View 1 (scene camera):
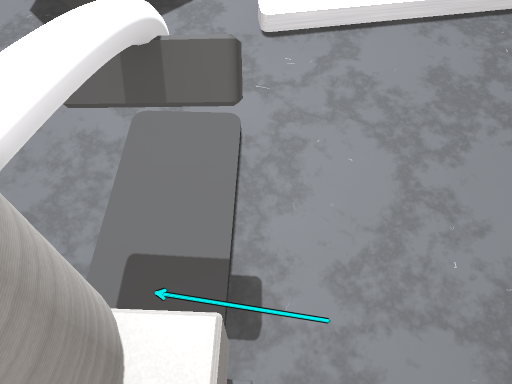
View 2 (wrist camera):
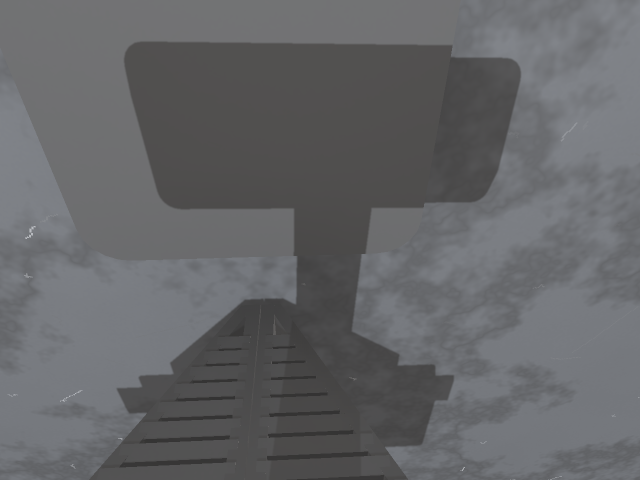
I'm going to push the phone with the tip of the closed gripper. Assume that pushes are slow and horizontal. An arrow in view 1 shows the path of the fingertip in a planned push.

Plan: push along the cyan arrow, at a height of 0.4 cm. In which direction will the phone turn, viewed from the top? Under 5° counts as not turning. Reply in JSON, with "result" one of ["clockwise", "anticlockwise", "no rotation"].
{"result": "clockwise"}
